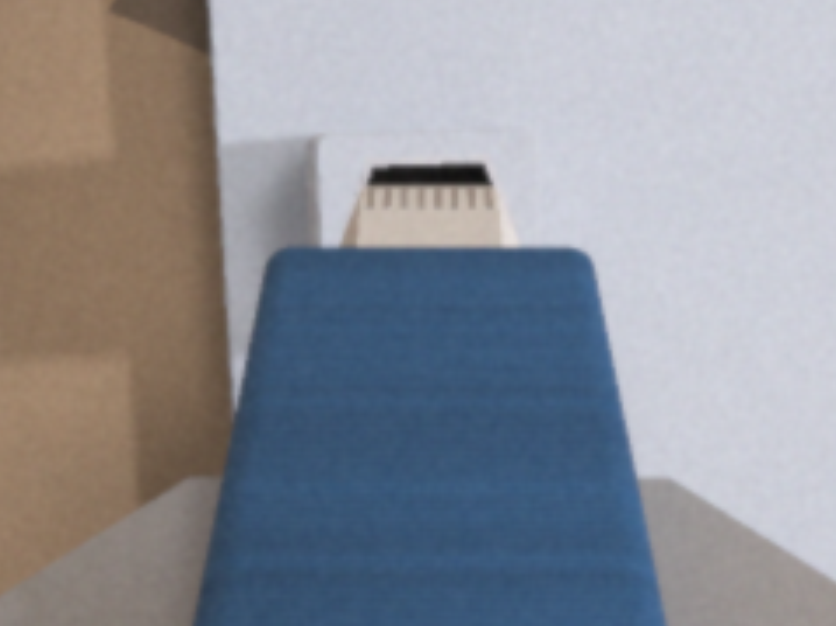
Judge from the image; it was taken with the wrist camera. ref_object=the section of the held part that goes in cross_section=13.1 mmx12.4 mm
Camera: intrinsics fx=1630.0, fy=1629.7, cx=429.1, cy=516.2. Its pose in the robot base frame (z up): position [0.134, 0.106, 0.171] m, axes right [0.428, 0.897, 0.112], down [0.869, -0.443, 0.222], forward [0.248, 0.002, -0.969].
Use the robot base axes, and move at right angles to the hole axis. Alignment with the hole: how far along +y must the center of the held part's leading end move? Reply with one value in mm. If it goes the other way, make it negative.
3.1

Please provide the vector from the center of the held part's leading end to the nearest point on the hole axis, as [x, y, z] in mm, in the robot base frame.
[1.1, 3.1, 0.0]

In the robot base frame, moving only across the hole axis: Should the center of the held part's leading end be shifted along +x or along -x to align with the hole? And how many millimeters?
+x, 1.1 mm

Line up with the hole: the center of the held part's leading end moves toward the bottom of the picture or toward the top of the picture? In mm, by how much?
Up, 0.4 mm

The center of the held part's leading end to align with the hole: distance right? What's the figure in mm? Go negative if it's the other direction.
3.3

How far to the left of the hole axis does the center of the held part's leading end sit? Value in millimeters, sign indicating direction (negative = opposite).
3.3

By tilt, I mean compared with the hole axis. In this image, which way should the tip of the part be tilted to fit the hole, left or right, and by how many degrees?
Left, 6 degrees

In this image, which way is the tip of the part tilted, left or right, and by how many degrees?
Right, 6 degrees

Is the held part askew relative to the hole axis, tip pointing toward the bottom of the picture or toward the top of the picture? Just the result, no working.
Up

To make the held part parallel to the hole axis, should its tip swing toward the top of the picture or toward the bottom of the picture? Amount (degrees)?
Down, 20°

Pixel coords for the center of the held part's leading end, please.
(429, 270)

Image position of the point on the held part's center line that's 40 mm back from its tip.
(429, 610)

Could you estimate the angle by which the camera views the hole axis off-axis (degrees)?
7°

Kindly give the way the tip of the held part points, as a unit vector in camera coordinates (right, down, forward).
[0.00, -0.55, 0.84]

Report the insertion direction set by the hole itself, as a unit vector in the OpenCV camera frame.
[-0.11, -0.22, 0.97]

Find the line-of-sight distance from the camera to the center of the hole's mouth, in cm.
14.4 cm

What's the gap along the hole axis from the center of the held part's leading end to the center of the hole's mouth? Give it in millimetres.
Unclear when looking along the axis: roughly 17 to 32 mm. A side view would help.

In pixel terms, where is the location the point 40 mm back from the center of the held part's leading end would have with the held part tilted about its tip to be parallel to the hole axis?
(526, 335)

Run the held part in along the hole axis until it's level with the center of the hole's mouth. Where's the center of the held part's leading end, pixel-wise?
(393, 245)
